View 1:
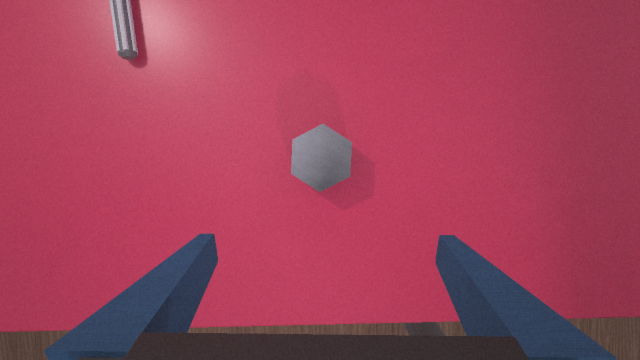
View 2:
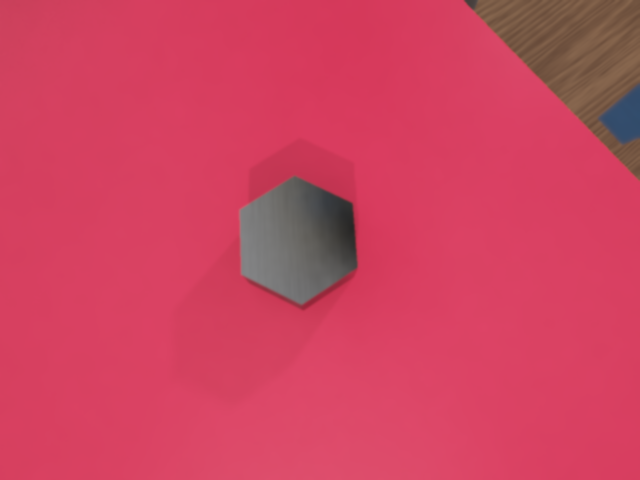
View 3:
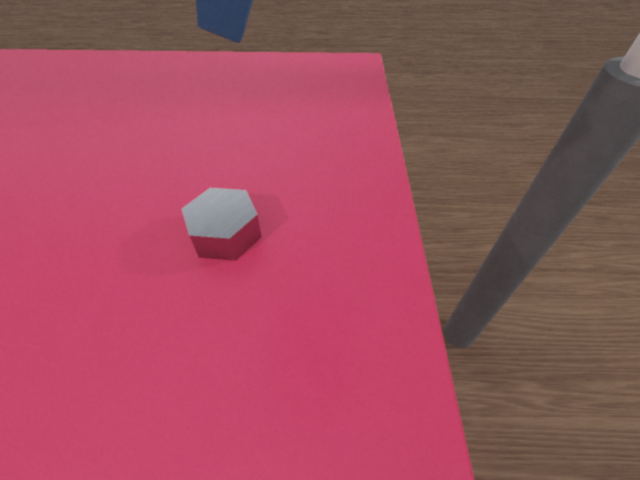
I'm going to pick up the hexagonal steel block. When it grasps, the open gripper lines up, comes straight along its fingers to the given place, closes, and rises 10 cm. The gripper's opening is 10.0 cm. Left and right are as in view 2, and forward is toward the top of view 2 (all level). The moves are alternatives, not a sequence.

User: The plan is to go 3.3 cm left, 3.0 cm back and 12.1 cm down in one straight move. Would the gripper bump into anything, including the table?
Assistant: No.

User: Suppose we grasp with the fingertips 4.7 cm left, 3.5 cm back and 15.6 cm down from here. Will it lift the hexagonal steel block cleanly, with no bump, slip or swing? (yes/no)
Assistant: yes

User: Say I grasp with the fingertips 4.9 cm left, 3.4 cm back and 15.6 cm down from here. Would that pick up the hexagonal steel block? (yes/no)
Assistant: yes

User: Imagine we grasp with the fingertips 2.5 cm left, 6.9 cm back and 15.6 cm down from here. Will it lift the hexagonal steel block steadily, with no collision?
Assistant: No

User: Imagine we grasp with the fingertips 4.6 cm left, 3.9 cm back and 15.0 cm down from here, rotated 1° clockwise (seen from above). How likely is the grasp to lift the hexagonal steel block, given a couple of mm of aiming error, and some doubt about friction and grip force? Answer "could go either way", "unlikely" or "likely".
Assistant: likely

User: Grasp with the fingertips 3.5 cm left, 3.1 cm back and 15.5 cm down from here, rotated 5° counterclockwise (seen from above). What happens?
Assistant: It's held firmly, and lifts cleanly.

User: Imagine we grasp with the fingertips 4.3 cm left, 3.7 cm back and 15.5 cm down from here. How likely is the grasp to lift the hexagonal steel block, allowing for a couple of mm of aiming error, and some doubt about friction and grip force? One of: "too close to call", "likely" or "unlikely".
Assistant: likely

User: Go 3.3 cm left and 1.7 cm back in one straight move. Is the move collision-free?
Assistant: Yes.

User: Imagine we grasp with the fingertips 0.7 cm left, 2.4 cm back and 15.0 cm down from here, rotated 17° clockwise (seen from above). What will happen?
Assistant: It slips out of the fingers as they lift.

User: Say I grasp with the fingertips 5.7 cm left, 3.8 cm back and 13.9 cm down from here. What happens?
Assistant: The fingers miss it, and close on air.

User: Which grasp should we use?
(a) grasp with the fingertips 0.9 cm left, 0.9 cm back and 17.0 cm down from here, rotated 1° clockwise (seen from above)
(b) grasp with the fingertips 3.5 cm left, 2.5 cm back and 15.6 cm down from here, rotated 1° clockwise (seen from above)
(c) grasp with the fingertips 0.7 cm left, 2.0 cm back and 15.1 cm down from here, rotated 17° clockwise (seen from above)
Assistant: (b)

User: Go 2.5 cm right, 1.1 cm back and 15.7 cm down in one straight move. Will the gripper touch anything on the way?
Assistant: No.
